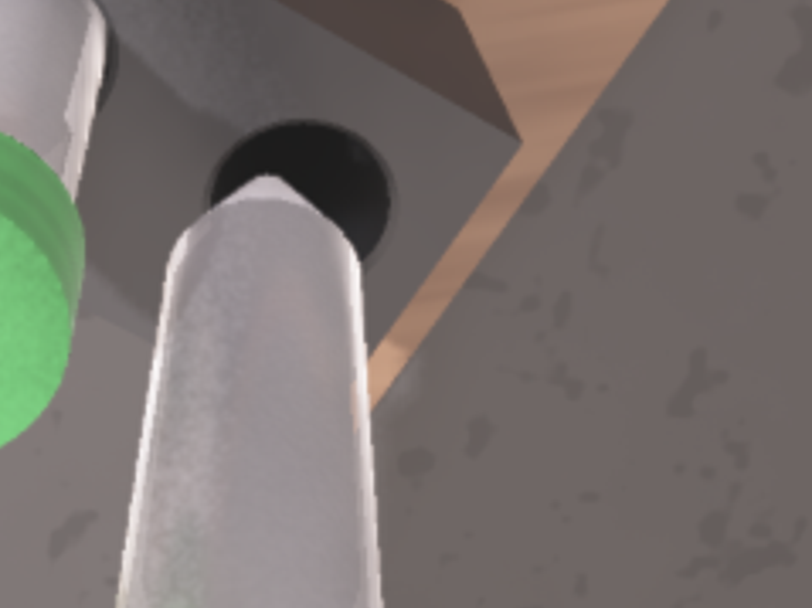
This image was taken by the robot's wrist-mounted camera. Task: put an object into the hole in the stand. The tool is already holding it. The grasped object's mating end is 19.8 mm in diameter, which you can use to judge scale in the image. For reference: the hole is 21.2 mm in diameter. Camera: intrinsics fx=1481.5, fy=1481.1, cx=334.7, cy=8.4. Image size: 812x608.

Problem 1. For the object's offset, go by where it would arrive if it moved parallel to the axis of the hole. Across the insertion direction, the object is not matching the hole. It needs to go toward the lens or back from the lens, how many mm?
Back from the lens, 4.3 mm.

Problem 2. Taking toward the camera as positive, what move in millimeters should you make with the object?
-4.3 mm

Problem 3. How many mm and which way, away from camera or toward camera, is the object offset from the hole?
4.3 mm toward the camera.

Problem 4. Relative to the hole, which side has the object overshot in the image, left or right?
Left

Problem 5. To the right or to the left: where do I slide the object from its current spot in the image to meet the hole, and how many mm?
To the right, 3.7 mm

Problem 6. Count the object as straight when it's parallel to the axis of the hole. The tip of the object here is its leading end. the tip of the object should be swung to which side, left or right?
left

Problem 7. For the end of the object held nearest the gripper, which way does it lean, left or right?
left

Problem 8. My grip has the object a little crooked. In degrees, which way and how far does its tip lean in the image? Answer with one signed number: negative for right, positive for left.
-3°

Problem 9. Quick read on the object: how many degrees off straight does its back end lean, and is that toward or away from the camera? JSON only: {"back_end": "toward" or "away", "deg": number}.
{"back_end": "away", "deg": 4}

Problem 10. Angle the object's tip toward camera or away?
away
